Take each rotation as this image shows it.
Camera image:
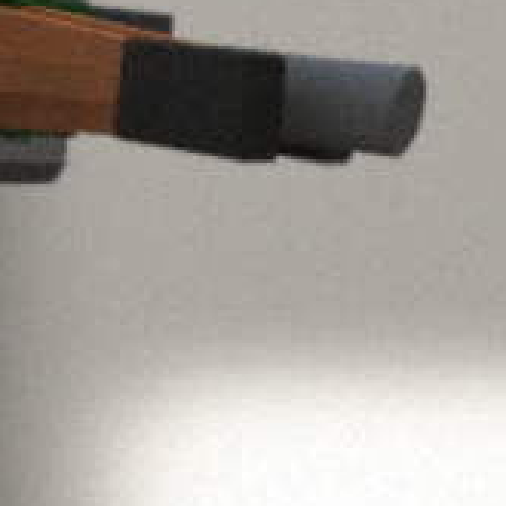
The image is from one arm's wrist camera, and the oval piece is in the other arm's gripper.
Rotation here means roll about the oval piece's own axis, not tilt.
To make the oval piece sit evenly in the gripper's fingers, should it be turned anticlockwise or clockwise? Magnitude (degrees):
Anticlockwise, 25°
